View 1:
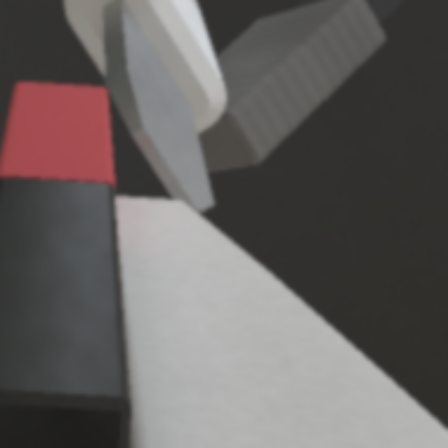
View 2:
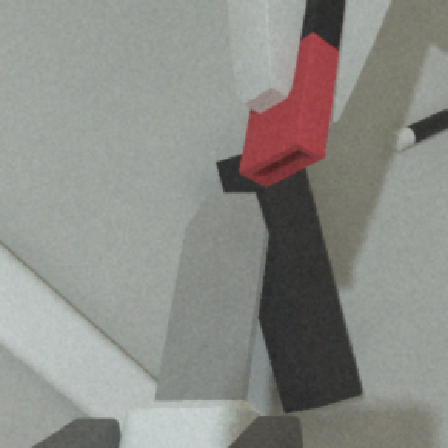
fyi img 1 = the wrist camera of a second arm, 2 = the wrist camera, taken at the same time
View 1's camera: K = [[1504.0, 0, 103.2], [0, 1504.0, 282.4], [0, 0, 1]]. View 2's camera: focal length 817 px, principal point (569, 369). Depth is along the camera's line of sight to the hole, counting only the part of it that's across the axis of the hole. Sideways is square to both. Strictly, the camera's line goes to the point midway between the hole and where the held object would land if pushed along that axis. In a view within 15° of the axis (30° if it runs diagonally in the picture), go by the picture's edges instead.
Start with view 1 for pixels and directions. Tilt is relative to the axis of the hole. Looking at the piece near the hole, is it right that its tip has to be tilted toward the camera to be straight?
Yes
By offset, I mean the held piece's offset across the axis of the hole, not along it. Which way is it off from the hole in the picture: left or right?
Right
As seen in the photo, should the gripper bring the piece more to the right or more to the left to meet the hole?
It should bring it more to the left.
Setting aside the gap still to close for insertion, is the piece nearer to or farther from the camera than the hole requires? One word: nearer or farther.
farther
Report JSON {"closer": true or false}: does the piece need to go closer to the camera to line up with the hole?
{"closer": true}
